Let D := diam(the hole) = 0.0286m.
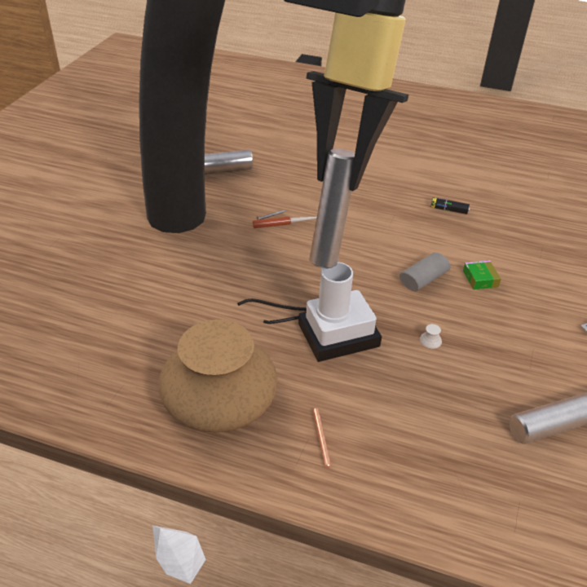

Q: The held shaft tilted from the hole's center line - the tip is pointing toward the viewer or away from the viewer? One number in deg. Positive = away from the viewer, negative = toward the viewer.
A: -15
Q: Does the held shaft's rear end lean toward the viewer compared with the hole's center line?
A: no
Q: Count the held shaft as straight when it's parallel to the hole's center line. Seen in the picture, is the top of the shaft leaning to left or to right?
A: right
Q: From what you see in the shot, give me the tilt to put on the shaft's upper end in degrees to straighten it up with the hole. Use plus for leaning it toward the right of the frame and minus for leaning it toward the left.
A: -6°
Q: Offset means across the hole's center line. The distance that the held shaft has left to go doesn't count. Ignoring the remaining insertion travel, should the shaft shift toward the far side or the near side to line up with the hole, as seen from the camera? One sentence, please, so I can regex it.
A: It should shift toward the near side.
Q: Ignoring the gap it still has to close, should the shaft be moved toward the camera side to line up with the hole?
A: Yes
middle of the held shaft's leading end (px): (322, 263)
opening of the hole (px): (337, 271)
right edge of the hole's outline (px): (351, 273)
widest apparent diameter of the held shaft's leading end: 24 px
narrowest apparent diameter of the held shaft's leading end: 10 px
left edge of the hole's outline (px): (322, 270)
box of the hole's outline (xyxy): [322, 262, 351, 281]
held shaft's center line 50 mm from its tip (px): (331, 216)
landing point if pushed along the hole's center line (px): (322, 266)
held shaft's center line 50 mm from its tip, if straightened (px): (325, 221)
